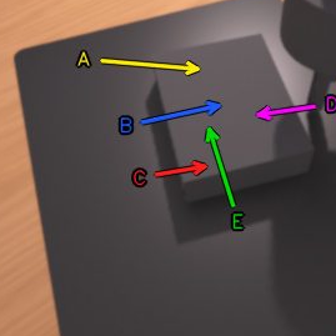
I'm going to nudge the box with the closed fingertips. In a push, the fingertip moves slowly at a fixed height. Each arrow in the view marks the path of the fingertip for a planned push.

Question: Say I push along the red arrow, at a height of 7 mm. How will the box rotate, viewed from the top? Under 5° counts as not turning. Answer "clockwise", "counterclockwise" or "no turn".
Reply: counterclockwise
